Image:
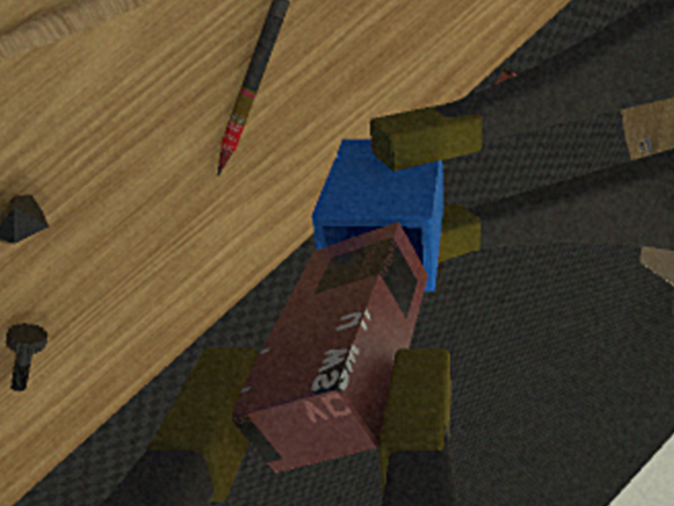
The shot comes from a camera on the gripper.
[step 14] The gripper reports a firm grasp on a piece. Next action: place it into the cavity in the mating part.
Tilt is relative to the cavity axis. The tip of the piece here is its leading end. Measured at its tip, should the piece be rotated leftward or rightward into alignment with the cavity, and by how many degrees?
Leftward, 5°
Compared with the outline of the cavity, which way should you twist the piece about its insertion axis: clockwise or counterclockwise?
Twist it clockwise.
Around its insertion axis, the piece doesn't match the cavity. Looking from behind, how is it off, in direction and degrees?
Counter-clockwise by 24°
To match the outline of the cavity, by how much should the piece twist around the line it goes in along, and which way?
Clockwise, 24°.
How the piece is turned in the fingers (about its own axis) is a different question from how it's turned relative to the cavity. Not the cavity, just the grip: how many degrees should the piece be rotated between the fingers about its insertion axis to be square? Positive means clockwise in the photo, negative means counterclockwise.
23°
